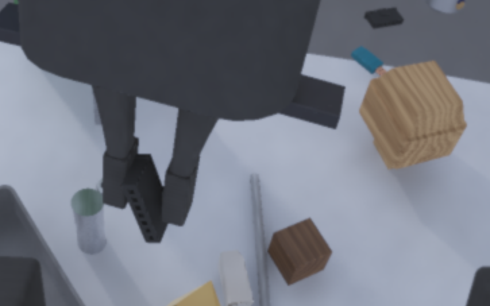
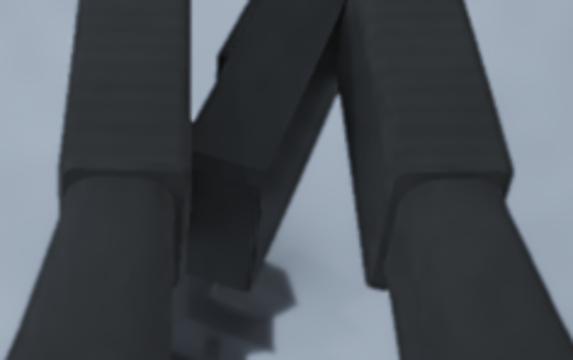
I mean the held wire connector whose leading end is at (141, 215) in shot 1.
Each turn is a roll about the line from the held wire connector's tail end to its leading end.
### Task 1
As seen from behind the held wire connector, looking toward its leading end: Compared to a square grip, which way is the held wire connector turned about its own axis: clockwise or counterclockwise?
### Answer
Clockwise

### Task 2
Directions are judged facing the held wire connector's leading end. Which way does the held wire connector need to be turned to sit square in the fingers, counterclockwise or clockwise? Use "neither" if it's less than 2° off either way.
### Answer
Clockwise

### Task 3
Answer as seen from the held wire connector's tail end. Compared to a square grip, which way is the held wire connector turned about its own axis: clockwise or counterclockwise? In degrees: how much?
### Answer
Clockwise, 21°
